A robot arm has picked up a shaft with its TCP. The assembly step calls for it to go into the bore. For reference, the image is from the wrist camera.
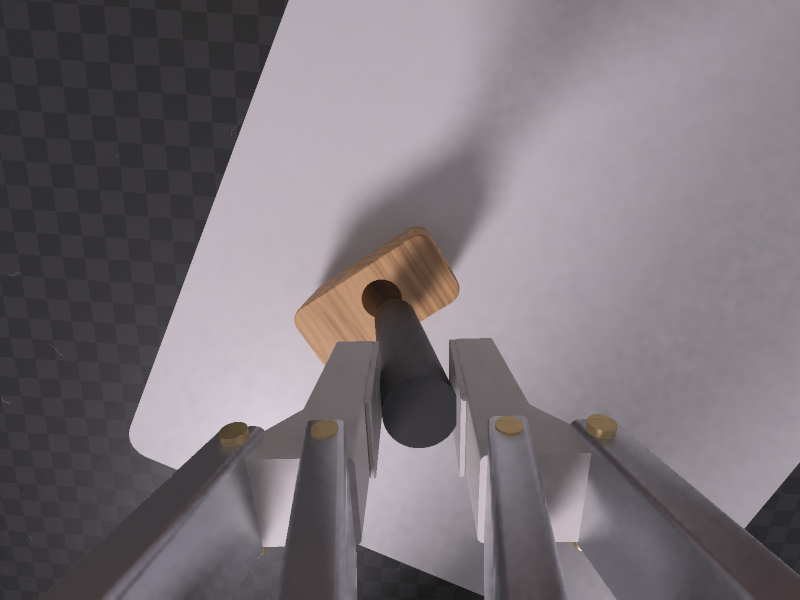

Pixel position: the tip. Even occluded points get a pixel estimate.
(395, 319)
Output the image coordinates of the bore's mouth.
(381, 299)
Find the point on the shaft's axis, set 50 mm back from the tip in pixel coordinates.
(406, 360)
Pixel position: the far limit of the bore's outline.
(378, 318)
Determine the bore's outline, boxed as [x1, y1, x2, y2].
[361, 279, 401, 318]
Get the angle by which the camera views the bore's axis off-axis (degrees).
15°
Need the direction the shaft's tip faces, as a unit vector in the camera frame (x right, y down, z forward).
[-0.09, -0.20, 0.98]
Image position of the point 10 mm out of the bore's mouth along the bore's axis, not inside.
(380, 305)
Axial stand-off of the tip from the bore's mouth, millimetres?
Hard to tell when looking along the axis: probably 4 to 24 mm. A look from the side would help.
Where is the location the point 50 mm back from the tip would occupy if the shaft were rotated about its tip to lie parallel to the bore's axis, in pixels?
(389, 369)
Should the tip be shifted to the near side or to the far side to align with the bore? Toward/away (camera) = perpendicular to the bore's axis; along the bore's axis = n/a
Near side
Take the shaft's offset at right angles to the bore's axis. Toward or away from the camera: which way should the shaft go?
Toward the camera
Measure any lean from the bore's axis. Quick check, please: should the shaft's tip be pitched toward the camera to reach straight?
Yes
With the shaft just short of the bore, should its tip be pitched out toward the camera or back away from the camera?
Out toward the camera
